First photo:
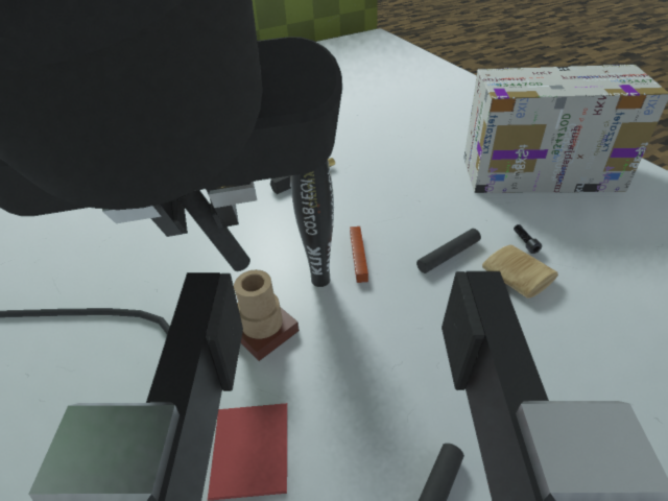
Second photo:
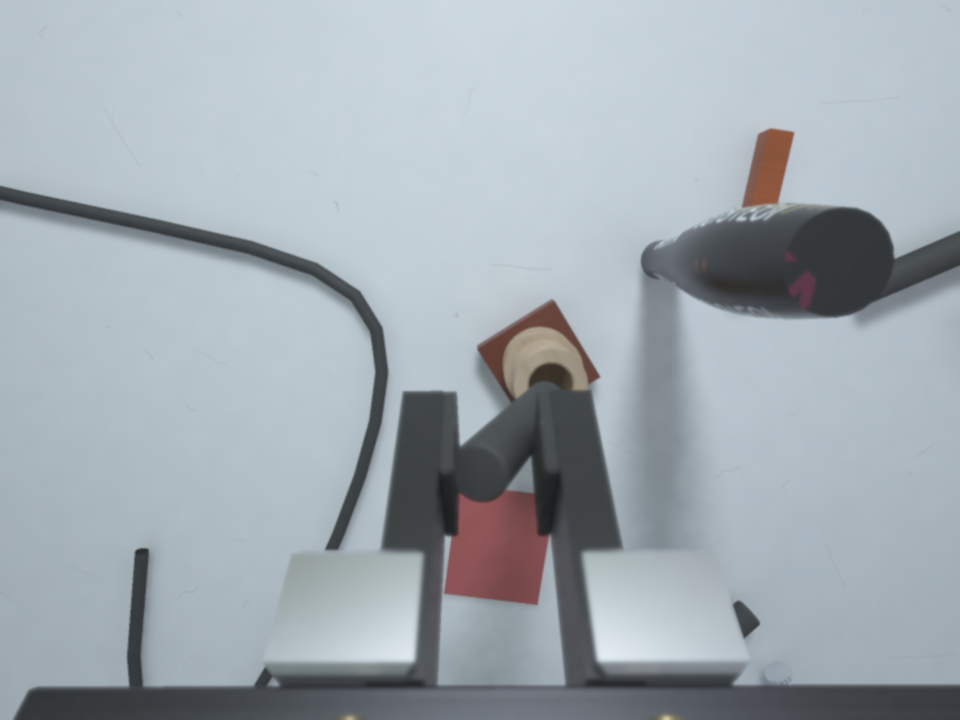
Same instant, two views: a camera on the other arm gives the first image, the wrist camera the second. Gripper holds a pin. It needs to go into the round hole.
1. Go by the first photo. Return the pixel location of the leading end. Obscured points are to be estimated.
(242, 264)

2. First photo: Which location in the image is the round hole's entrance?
(252, 282)

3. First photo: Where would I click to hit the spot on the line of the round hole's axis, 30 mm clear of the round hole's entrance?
(242, 240)

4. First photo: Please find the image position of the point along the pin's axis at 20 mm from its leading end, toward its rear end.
(222, 238)

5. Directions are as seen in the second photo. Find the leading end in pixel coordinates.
(545, 401)

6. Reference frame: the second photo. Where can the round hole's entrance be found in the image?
(550, 385)

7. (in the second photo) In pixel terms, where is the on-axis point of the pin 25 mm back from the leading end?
(520, 428)

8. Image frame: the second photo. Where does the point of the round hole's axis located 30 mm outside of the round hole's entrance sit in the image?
(566, 415)

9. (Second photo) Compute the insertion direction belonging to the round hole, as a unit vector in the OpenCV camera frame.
[0.01, -0.18, 0.98]

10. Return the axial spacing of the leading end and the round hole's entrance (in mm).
15

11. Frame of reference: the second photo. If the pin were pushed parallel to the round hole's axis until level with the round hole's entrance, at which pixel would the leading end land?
(540, 387)

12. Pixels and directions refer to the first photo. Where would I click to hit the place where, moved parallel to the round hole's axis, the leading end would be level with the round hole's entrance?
(247, 284)

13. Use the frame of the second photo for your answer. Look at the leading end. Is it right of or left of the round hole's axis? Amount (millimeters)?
3 mm left

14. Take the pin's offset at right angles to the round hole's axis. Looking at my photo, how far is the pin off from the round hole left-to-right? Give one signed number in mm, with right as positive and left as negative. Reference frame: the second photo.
-3 mm

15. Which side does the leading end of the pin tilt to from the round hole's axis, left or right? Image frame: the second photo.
right

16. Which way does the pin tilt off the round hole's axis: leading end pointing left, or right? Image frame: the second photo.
right

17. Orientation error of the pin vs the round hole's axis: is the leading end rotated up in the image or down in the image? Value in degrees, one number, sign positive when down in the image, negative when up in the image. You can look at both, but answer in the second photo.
1

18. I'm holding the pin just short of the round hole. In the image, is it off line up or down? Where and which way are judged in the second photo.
down

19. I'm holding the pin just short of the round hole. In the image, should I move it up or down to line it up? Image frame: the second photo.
up

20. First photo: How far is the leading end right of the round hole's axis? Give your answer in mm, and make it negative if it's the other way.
-3

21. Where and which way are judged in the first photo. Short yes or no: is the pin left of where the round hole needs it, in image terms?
Yes
